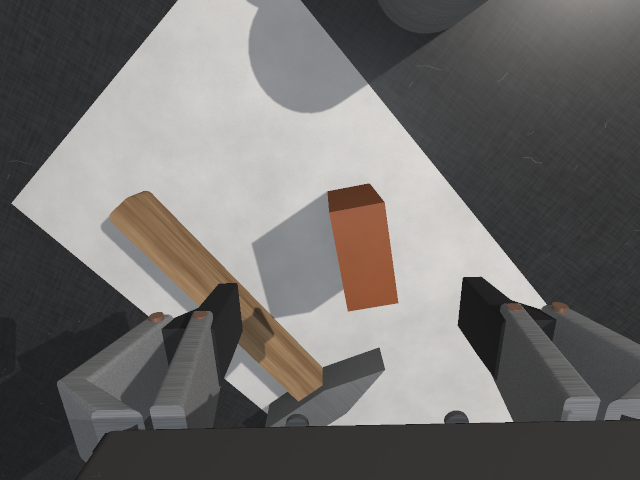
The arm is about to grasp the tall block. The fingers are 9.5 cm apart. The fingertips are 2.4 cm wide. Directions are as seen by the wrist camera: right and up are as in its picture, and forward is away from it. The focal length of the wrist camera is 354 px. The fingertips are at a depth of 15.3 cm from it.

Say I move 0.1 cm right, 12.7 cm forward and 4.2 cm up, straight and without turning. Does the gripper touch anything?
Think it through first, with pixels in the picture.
Path of the gripper's tip: (349, 305) to (336, 222)
Height above the table: 13.9 cm to 0.5 cm
Nothing is in the way.
Answer: No

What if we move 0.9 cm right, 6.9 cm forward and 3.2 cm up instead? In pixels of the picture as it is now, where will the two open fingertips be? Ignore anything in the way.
(279, 236) and (431, 231)

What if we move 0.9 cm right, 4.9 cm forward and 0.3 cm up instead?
(275, 286) and (442, 282)

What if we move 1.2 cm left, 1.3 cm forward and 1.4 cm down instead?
(221, 333) and (424, 328)

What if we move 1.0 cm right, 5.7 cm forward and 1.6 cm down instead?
(278, 315) and (438, 311)
